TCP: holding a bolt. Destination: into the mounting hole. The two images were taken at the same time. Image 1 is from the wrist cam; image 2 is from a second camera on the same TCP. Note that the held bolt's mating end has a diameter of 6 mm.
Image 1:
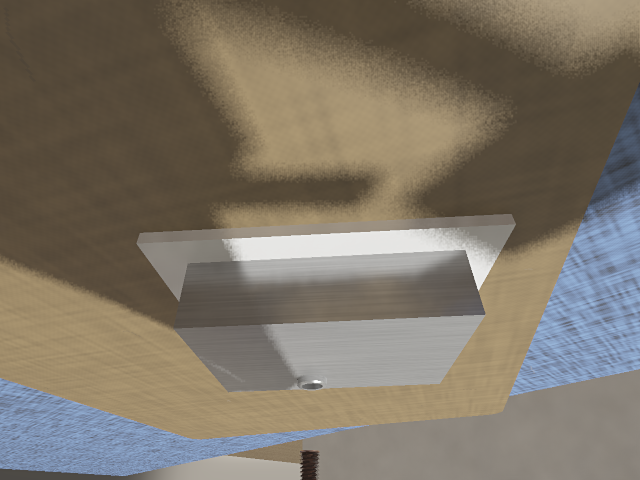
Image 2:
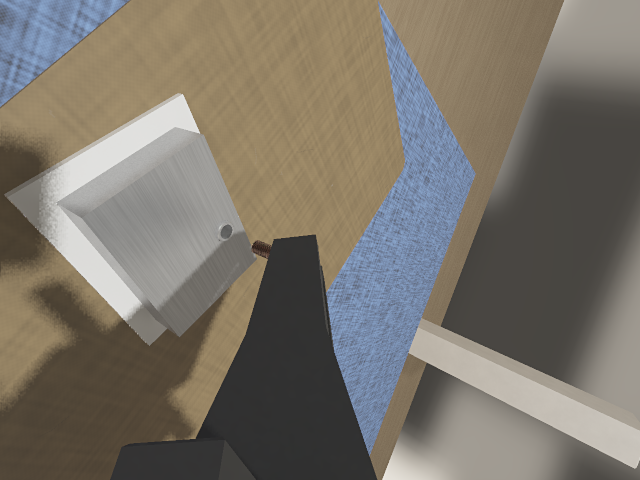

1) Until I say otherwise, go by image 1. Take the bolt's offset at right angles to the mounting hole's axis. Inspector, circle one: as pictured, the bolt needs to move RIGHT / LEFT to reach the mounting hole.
Right
